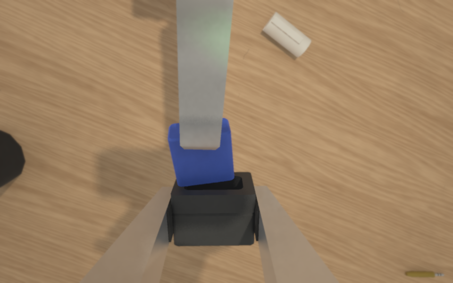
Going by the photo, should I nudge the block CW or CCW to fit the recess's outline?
Nudge it 5° CW.
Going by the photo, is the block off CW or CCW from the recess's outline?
It's off 5° CCW.
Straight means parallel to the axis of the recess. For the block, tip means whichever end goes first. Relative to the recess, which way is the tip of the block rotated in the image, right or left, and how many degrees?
Right, 5 degrees
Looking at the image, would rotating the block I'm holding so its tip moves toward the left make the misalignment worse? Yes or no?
No
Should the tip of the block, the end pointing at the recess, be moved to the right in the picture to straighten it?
No
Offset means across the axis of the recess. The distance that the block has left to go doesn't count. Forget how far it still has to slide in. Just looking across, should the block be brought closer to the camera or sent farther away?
closer
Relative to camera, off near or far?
Far
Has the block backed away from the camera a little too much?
Yes
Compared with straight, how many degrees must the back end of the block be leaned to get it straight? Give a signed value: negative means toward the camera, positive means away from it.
+16°
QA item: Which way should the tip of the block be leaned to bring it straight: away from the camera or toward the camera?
The tip should be leaned 16° toward the camera.
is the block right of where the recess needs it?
no
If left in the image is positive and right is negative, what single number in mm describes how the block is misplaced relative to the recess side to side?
+4 mm
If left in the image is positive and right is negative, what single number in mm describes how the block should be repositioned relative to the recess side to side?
-4 mm
